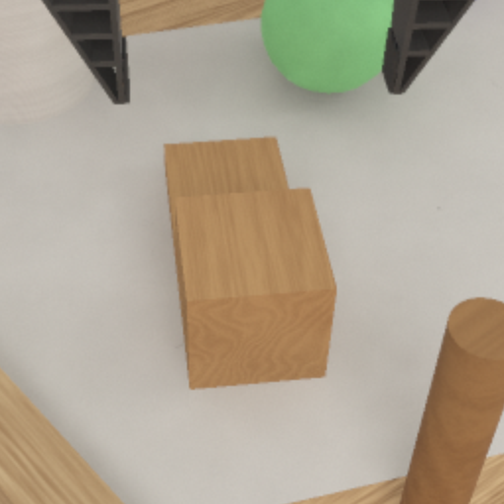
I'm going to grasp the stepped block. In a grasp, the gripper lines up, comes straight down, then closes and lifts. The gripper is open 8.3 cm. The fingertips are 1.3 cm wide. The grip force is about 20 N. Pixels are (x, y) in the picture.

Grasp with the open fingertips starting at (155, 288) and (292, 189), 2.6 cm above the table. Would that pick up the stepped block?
No.
